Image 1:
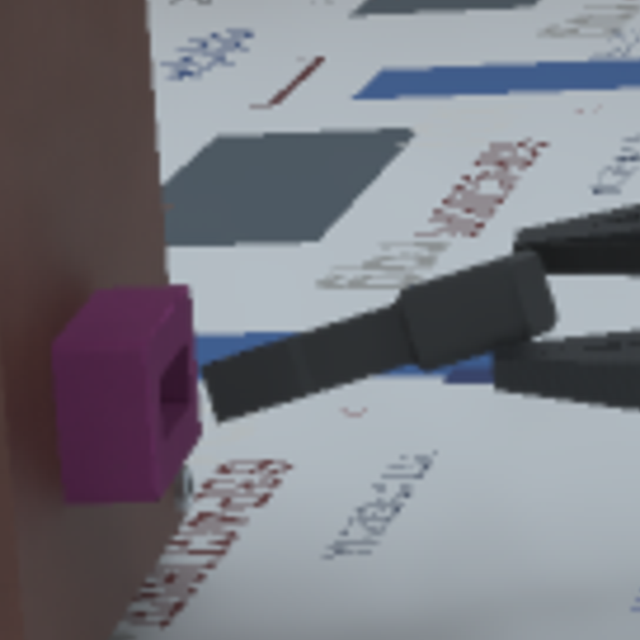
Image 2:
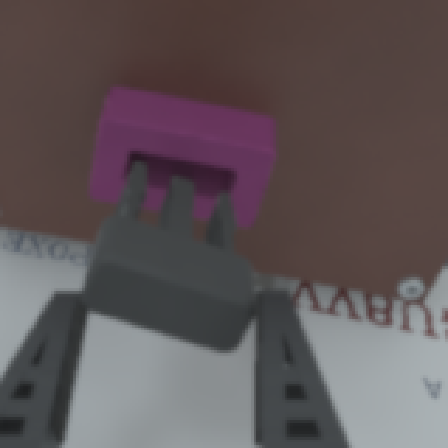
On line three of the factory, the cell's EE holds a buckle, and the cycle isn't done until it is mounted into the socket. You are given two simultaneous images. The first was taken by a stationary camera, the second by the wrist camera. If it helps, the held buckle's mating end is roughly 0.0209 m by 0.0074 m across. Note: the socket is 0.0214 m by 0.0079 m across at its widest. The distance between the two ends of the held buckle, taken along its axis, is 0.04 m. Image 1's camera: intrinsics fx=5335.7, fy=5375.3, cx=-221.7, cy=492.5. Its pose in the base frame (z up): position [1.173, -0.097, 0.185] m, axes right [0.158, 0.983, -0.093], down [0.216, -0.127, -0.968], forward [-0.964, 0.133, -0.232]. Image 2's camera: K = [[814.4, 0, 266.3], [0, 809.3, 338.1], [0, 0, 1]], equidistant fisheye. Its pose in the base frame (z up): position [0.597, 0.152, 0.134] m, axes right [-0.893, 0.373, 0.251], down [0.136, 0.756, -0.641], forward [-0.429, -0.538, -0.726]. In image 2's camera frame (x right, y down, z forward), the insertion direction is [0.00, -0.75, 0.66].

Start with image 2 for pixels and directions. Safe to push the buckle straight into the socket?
No. Tilt the buckle's rear end 15.0° away from the camera, pivoting on its tip. Turn it 9.3° counterclockwise, as seen from its rear end. Then slide it straight in.

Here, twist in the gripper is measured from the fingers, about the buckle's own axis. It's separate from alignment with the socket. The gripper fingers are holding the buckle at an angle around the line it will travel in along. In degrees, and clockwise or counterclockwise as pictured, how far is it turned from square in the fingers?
23.4 degrees, clockwise

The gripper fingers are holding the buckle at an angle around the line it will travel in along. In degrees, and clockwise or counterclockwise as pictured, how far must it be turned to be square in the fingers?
23.4 degrees, counterclockwise
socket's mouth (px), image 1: (175, 391)
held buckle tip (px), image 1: (224, 389)
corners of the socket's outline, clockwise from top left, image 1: (186, 340), (191, 402), (163, 443), (158, 379)
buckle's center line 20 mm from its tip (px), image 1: (377, 341)
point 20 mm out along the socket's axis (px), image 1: (336, 385)
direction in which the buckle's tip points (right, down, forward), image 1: [-0.91, 0.28, 0.30]
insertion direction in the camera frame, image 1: [-0.97, 0.03, 0.25]
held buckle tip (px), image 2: (177, 195)
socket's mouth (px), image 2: (179, 175)
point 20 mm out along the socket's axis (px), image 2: (170, 244)
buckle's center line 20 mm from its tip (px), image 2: (172, 244)
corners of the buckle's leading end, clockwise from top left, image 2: (136, 161), (231, 195), (216, 228), (123, 196)
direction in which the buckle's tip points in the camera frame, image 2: [-0.06, -0.56, 0.83]
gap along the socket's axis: 6 mm
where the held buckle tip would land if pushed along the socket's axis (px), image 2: (179, 175)
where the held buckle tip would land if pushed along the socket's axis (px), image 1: (175, 390)
